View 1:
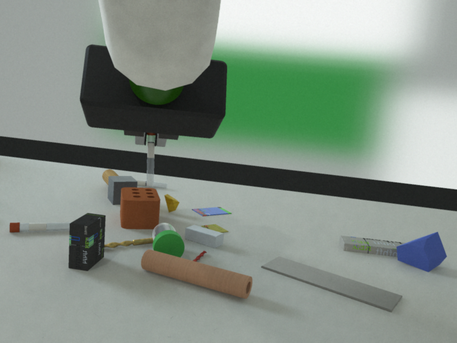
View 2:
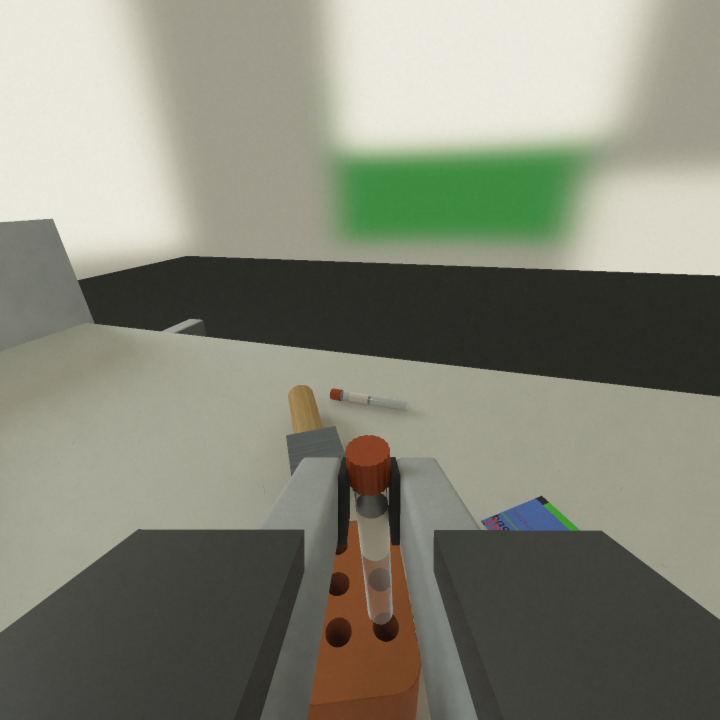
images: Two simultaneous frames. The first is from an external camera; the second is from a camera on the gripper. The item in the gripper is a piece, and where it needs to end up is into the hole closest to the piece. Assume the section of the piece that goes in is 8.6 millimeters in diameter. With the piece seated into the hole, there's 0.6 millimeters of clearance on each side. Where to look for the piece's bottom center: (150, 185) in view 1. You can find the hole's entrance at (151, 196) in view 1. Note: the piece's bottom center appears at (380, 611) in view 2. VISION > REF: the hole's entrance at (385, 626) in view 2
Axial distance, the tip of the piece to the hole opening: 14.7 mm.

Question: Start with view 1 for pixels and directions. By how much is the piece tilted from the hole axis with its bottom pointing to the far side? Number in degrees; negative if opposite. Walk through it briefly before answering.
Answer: If it were straight, the piece would be seen about 77° from end-on
It's seen about 74° from end-on
Its tail end leans 77 - 74 = 3° to the near side, so its bottom points to the far side
Answer: 3
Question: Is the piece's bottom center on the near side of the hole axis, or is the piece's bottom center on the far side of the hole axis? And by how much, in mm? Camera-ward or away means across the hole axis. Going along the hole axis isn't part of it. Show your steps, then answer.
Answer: View 1: bottom at (150, 185), hole at (151, 196)
View 2: bottom at (380, 611), hole at (385, 626)
Let g be the gap along the axis, d the offset away from view 1's camera, and s the offset to the right in view 1
s ≈ -1.9 mm
In view 1 it looks 13.5 mm out along the axis: 0.97 g + 0.26 d = 13.5
In view 2 it looks 4.0 mm out along the axis: 0.44 g + 0.9 d + 0.03 s = 4.0
Solving: g = 14.6 mm, d = -2.6 mm
Answer: near side, 2.6 mm
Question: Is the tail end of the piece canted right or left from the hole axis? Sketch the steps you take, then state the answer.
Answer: Bottom at (150, 185)
50 mm back along its center line: (151, 146)
If it were straight, that would be at (152, 145)
The difference has a component of 1.6 px left
At about 0.84 px/mm, that's 1.6 / 0.84 = 1.9 mm
Its tail end leans asin(1.9 / 50) = 2° that way, so its bottom points right
Answer: left
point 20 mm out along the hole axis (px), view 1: (152, 181)
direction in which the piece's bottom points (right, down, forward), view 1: [-0.06, 0.97, 0.24]
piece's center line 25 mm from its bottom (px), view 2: (377, 569)
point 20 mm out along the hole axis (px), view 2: (385, 594)
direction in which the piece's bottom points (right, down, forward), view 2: [0.06, 0.87, 0.49]
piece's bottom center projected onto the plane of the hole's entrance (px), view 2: (380, 634)
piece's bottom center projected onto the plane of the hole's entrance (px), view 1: (149, 197)
